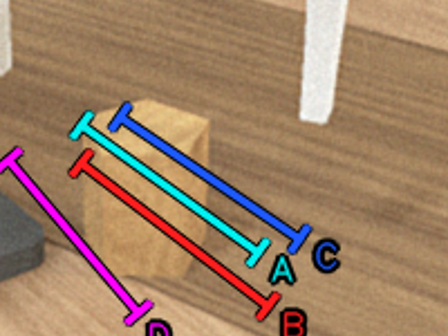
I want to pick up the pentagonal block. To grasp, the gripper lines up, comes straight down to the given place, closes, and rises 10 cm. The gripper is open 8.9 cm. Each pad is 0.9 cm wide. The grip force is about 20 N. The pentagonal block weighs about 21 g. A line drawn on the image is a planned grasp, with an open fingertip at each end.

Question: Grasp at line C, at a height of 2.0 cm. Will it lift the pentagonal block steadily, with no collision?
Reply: No.
